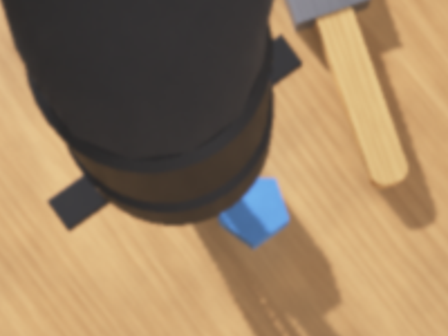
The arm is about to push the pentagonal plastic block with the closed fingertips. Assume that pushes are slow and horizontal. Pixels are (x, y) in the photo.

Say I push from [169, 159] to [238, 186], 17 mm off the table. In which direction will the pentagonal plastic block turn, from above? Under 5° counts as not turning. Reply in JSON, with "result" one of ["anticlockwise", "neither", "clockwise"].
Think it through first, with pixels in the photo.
In the photo, it goes mostly right.
The center of mass is at [253, 211].
The push's line passes above the center of mass.
Pushing right, above the center of mass, turns it clockwise.
Answer: {"result": "clockwise"}
